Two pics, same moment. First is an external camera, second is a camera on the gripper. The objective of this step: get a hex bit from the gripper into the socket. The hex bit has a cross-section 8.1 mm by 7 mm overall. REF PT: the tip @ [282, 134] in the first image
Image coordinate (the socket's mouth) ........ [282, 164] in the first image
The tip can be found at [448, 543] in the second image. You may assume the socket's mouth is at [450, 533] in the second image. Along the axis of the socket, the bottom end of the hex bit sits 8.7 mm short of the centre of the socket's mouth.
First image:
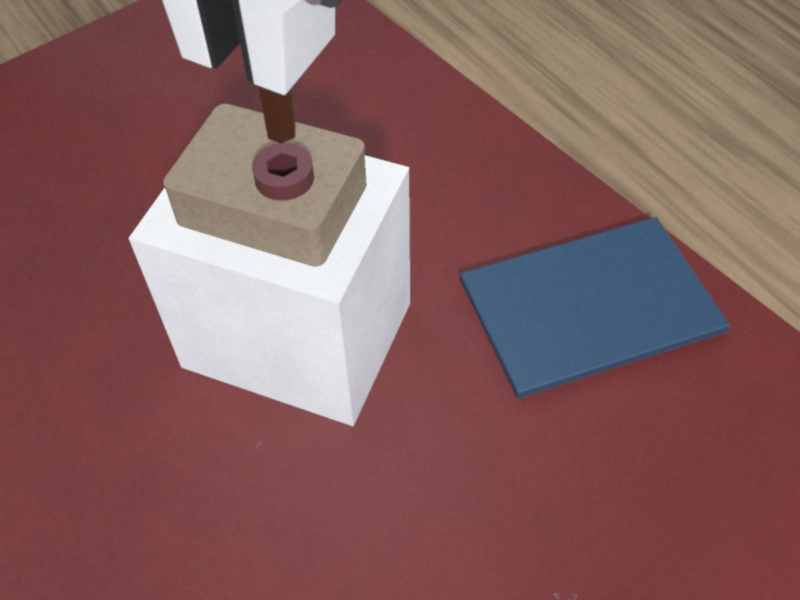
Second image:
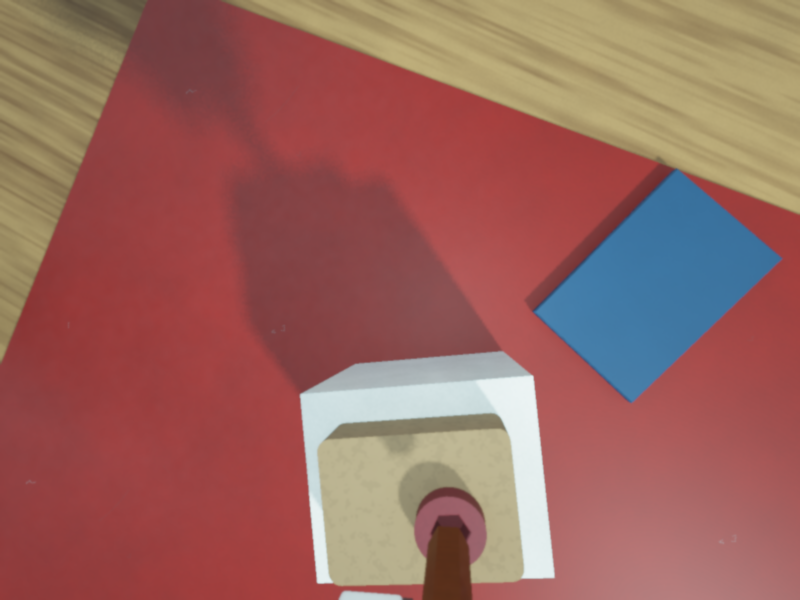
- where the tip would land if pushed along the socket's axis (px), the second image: [448, 522]

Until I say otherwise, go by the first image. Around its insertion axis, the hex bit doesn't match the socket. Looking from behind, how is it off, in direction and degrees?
Clockwise by 6°

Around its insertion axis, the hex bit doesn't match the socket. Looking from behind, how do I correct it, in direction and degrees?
Counter-clockwise by 6°
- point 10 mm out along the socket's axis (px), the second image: [449, 559]
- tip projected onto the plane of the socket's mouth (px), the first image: [286, 158]
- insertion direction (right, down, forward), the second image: [0.13, 0.02, 0.99]
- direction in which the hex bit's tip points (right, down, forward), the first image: [0.01, 0.58, 0.81]

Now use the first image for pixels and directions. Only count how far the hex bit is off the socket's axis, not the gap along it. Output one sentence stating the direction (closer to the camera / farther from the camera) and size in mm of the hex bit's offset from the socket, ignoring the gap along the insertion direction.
The hex bit is 2 mm farther from the camera.

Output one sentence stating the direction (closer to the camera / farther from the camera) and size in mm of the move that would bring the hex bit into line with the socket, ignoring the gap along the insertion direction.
Move it 2 mm closer to the camera.
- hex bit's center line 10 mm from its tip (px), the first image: [277, 104]
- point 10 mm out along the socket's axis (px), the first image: [277, 136]
